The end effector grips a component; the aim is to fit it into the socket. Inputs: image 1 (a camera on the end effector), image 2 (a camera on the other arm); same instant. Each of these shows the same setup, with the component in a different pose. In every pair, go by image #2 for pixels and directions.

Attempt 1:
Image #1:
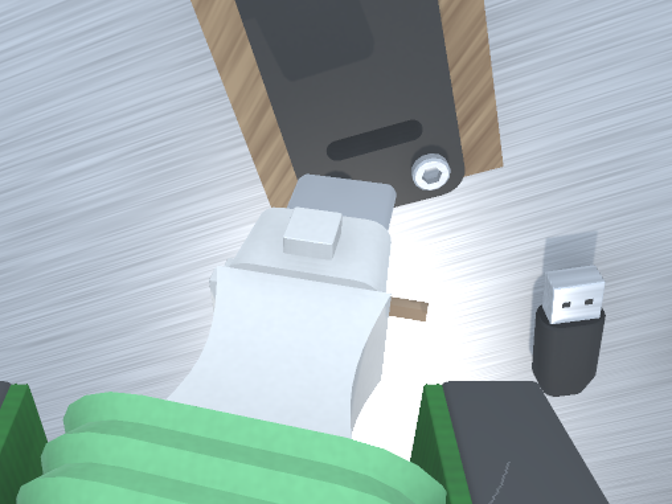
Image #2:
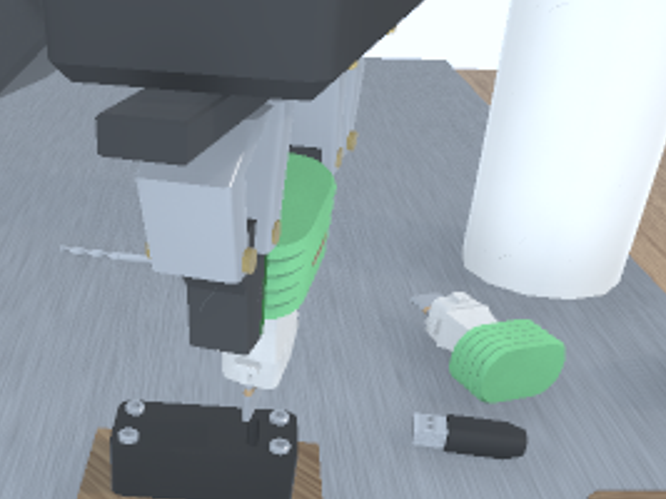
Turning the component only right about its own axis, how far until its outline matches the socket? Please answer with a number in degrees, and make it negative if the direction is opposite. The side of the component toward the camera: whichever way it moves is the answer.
16

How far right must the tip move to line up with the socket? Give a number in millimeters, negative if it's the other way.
0.9

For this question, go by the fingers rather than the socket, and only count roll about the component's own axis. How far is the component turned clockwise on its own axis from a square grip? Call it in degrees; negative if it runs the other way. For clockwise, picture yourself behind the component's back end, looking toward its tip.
-2

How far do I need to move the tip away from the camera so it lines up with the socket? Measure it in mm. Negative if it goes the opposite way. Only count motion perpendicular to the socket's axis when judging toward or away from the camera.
5.2

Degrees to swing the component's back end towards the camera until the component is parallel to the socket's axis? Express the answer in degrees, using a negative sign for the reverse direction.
-16

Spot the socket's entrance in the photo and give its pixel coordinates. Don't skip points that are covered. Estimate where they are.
(252, 431)

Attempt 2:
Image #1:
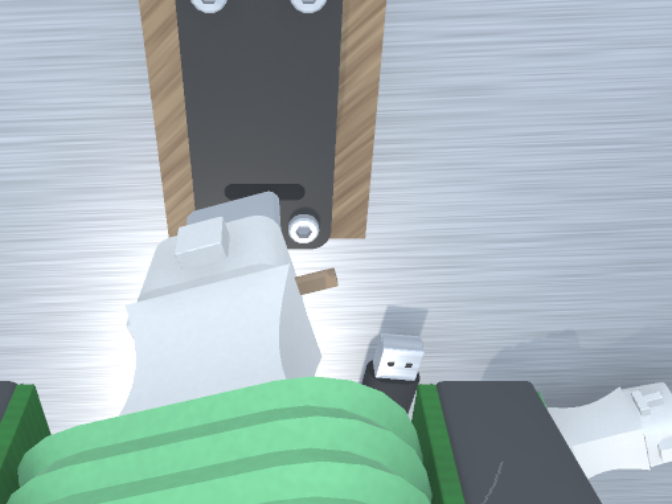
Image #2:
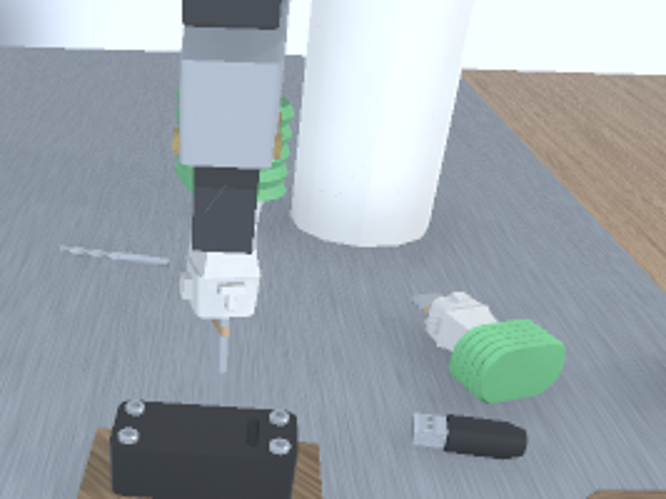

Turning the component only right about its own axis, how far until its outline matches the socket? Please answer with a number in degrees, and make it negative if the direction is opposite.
-16

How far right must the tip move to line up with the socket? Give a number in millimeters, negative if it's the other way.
11.9

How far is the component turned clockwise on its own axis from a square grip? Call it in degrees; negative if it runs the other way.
-16

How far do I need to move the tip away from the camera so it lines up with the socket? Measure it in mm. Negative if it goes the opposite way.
4.1

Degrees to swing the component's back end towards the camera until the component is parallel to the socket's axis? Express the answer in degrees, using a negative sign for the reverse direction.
2

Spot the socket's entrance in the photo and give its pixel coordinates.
(252, 431)

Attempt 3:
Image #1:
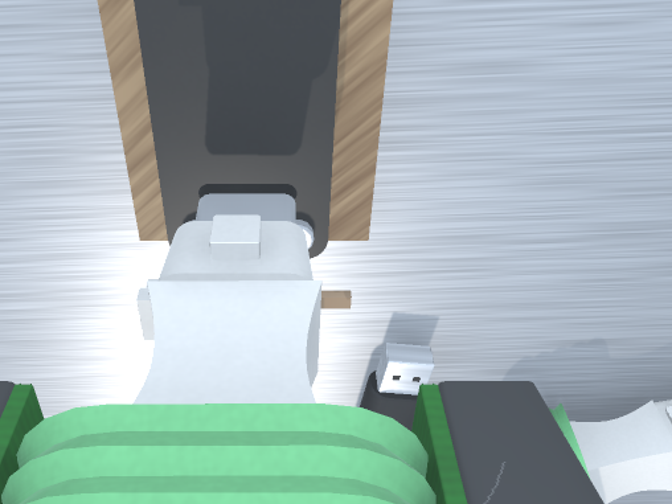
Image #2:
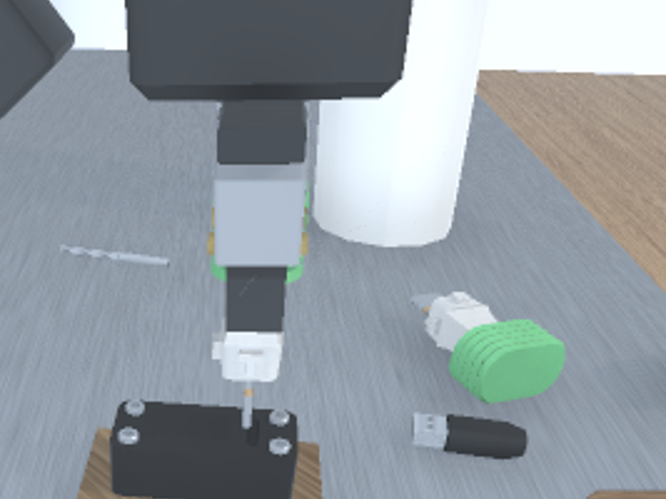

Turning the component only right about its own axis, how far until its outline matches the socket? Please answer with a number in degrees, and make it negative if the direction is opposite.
0

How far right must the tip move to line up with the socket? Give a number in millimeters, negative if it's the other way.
2.3

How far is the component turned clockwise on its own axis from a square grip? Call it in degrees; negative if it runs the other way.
0

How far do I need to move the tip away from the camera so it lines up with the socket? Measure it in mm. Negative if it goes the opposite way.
-0.2

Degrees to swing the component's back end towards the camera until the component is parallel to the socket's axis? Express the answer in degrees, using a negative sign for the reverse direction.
0

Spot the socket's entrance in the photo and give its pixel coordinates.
(252, 431)

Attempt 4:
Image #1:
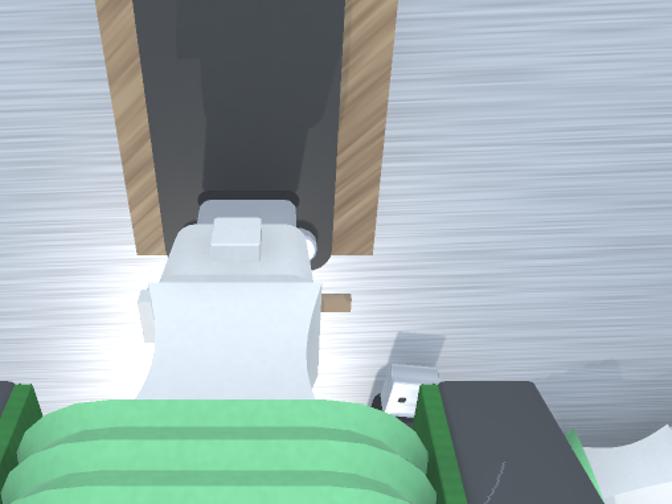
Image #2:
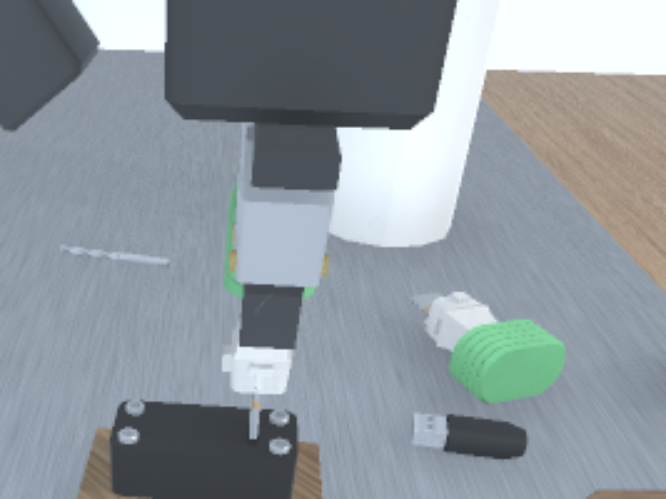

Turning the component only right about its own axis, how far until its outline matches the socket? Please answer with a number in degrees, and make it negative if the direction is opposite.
0

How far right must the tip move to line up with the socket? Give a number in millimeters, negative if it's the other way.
0.0

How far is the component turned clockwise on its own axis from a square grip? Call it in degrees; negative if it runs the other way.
0

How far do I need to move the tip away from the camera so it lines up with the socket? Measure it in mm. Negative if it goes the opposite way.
0.0

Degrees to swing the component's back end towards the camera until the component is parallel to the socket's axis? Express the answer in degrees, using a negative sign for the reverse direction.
0

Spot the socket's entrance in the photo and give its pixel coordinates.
(252, 431)

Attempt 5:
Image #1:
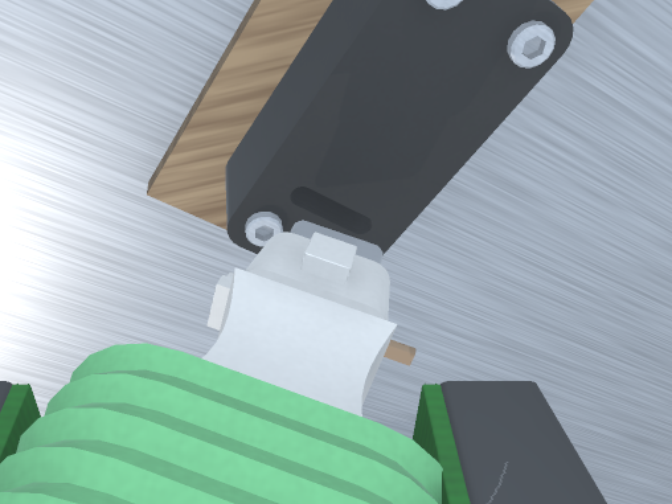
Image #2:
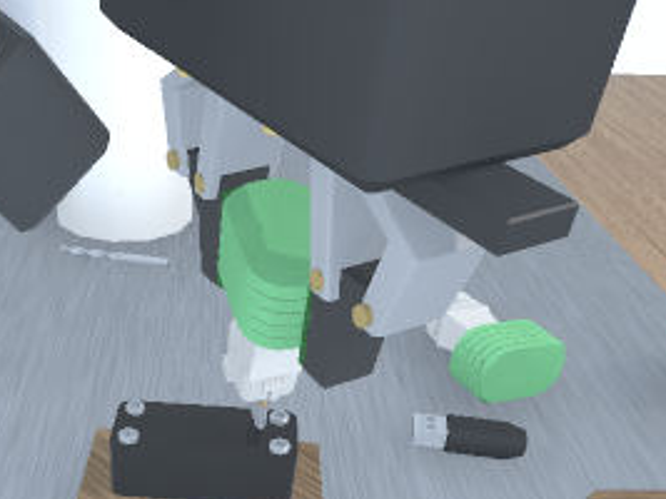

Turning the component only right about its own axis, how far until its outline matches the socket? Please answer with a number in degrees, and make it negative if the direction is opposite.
-19

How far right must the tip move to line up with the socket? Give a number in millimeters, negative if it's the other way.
0.0

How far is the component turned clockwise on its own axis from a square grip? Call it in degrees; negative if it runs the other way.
14

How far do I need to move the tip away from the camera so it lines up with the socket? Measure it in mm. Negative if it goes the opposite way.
0.1

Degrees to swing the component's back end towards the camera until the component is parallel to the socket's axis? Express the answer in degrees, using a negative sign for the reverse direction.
-21

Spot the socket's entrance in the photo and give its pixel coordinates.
(252, 431)
